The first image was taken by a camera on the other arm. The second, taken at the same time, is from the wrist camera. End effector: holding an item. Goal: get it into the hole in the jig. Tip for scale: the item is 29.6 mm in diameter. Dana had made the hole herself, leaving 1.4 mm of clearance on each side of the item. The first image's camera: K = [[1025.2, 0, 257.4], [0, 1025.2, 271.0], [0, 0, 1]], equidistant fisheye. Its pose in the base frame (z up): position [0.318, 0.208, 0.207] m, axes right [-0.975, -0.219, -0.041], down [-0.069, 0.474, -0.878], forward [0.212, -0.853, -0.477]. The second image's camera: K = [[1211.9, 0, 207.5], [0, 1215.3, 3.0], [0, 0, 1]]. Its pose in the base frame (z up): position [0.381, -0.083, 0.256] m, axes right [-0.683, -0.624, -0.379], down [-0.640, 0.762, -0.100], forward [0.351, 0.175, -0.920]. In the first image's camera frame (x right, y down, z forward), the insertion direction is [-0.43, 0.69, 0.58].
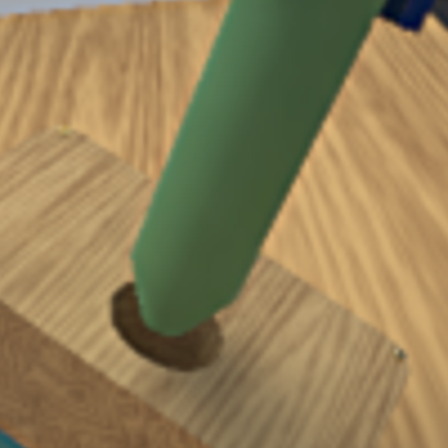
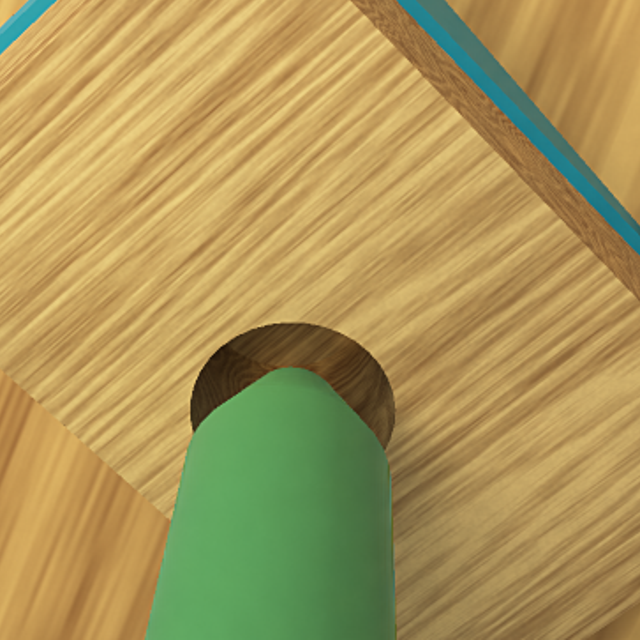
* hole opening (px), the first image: (166, 323)
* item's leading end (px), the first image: (166, 316)
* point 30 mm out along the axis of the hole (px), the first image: (212, 242)
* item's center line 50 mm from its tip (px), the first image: (230, 171)
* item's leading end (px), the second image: (293, 405)
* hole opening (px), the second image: (292, 413)
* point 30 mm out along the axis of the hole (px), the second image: (298, 549)
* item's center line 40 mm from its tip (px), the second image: (275, 594)
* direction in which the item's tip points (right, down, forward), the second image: [0.12, -0.27, 0.95]
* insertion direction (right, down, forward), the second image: [0.04, -0.28, 0.96]
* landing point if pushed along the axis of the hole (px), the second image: (293, 403)
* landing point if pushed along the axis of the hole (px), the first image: (165, 318)
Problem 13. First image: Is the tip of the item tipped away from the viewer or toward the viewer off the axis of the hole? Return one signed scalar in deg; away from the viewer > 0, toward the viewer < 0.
3
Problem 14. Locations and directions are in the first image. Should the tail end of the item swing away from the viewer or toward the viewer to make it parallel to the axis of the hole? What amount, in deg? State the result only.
away, 3°
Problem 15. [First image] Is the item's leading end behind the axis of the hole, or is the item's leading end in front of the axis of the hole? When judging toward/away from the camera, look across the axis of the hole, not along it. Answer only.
behind
